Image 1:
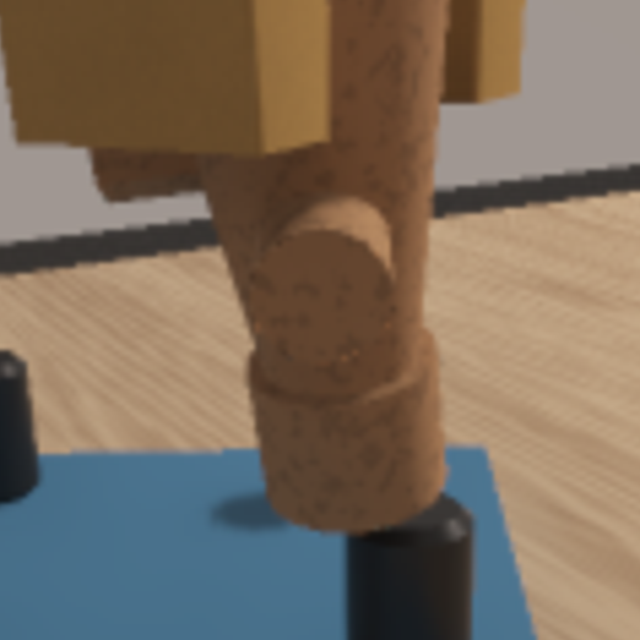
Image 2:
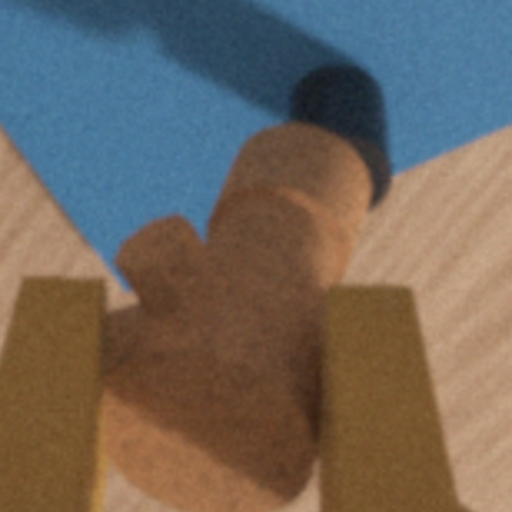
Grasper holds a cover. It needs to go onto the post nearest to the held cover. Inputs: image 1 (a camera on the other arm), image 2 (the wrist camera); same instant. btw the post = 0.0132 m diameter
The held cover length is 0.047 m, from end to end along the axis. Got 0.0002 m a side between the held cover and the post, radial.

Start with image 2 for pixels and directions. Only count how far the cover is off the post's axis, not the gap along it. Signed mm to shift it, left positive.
-5.0 mm

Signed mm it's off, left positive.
5.0 mm

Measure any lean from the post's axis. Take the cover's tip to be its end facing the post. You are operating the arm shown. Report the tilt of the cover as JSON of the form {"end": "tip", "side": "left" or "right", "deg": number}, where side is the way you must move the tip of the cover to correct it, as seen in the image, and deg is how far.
{"end": "tip", "side": "left", "deg": 13}

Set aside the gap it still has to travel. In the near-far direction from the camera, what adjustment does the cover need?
Move it farther from the camera.

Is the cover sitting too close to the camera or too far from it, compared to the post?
Too close
